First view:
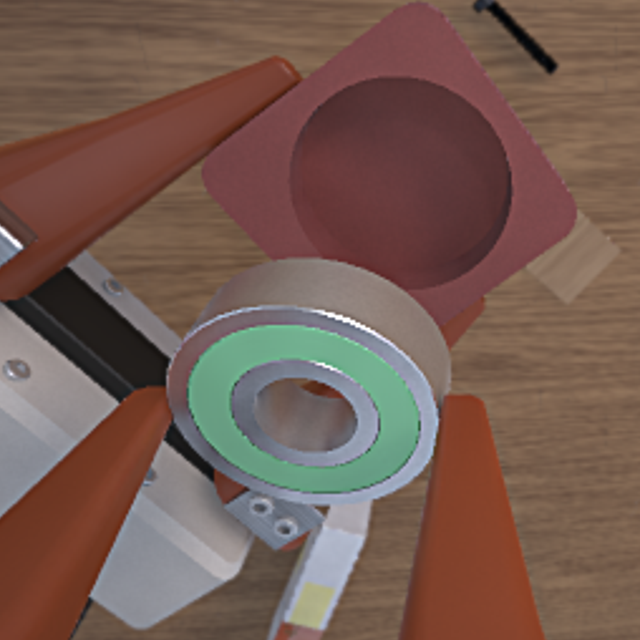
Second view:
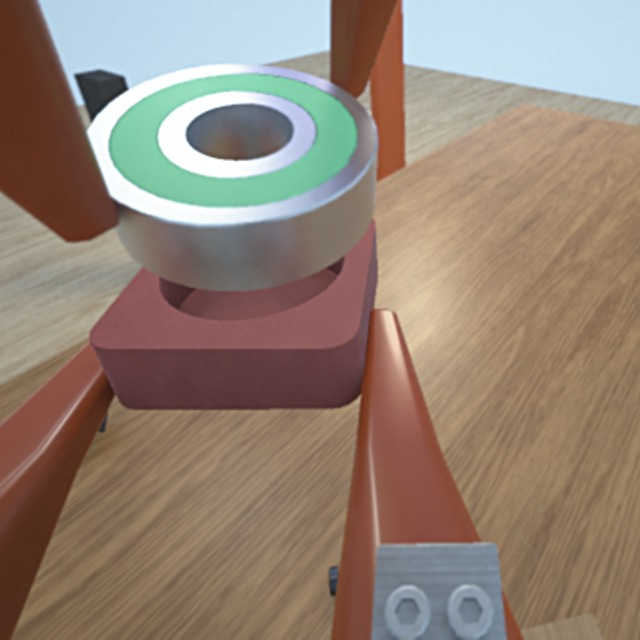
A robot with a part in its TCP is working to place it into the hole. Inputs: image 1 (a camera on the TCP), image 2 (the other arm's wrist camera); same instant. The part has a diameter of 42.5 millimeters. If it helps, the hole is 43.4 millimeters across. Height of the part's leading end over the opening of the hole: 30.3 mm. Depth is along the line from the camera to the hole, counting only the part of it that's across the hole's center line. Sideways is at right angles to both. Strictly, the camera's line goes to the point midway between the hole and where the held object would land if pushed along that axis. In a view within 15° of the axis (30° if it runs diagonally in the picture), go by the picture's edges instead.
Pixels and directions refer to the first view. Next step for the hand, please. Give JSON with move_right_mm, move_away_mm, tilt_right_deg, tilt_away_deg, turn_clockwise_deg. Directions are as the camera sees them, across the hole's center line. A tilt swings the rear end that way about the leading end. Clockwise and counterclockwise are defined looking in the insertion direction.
{"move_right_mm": 4.2, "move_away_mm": -25.8, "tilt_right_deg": 3, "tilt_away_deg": -15, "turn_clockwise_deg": 0}
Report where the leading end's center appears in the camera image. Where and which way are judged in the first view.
[327, 363]
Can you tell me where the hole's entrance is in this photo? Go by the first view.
[403, 189]
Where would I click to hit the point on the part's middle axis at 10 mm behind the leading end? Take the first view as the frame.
[311, 402]
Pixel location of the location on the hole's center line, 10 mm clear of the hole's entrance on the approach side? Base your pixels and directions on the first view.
[400, 201]
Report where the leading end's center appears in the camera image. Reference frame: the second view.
[253, 196]
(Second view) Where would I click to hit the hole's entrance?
[256, 262]
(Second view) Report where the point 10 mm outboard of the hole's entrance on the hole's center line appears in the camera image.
[248, 227]
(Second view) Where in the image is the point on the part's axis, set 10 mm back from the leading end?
[244, 148]
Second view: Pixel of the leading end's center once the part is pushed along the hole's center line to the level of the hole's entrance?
[279, 326]
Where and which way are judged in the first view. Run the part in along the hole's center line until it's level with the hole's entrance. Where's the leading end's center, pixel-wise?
[349, 298]
